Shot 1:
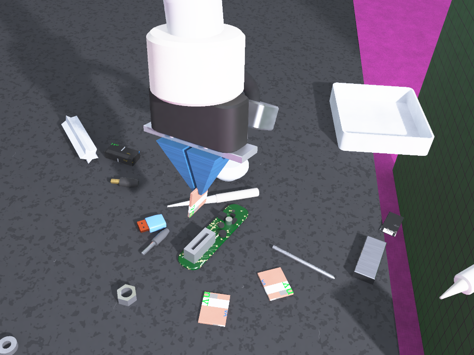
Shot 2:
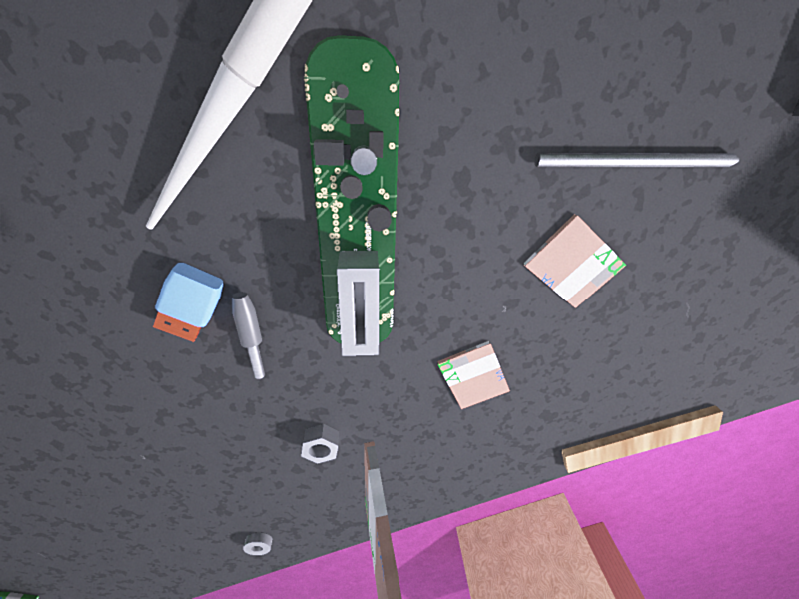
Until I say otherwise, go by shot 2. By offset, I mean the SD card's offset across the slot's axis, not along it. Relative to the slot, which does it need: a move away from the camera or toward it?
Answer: toward
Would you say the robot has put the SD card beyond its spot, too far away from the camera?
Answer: Yes
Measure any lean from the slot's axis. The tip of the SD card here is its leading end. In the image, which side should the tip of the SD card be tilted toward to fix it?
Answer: Right
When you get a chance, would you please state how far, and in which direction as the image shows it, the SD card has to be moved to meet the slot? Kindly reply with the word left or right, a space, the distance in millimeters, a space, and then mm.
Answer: left 3 mm
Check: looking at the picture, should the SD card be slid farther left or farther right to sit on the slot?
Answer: Farther left
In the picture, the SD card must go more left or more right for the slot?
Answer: More left
